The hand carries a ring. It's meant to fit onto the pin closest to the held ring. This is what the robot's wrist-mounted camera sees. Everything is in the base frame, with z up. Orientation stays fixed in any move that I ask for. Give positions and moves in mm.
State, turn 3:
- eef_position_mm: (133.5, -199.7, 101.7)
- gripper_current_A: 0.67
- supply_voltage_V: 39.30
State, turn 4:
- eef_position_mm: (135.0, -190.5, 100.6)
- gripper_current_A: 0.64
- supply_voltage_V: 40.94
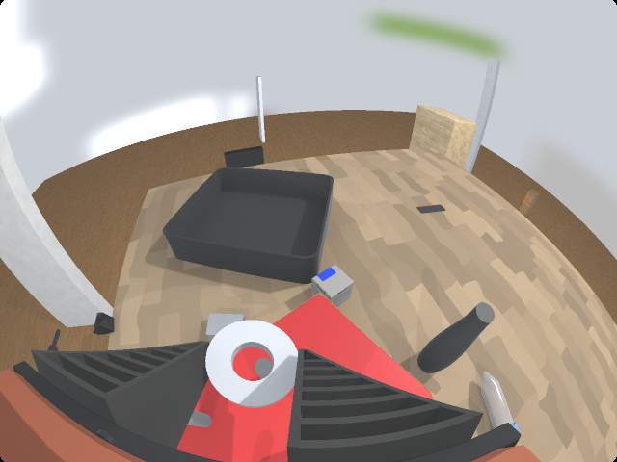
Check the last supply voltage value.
40.94 V

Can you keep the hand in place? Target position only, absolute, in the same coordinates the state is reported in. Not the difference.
(135.0, -190.5, 100.6)

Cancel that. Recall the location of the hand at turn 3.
(133.5, -199.7, 101.7)
